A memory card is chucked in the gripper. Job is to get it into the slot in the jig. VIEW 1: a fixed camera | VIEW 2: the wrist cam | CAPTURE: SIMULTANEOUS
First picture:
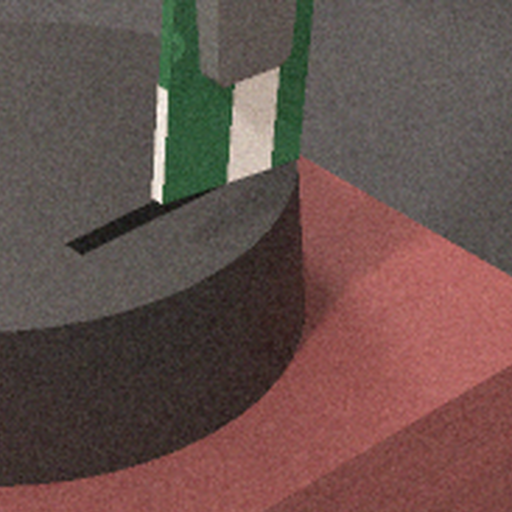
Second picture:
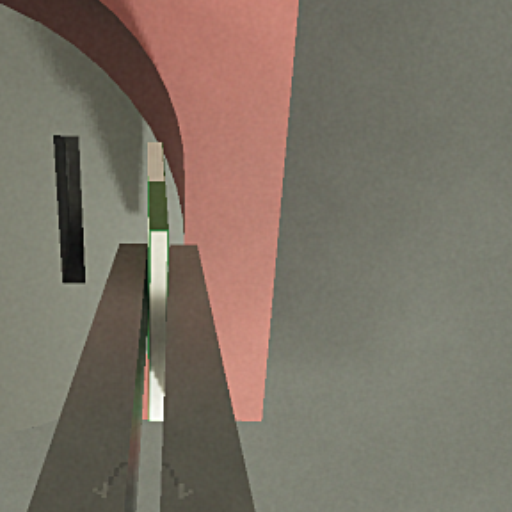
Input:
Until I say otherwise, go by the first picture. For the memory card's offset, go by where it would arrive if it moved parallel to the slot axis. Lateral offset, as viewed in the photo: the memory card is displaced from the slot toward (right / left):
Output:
Right

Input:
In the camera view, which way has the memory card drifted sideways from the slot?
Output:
To the right

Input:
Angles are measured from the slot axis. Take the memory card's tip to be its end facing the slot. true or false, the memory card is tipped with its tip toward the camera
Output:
true

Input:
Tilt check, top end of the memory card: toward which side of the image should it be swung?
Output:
Left

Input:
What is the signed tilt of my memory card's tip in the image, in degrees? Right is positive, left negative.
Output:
-8°

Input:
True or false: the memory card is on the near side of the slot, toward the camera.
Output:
True

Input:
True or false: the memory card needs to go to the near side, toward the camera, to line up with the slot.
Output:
False

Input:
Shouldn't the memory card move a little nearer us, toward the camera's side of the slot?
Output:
No
